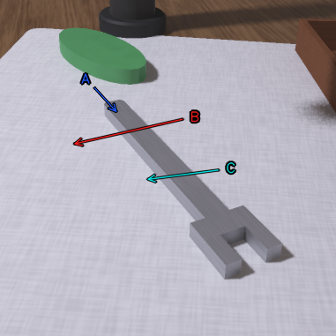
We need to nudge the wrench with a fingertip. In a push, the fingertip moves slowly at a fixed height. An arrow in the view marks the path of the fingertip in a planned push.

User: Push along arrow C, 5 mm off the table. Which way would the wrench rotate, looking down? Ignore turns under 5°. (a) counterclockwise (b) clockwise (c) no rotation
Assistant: c
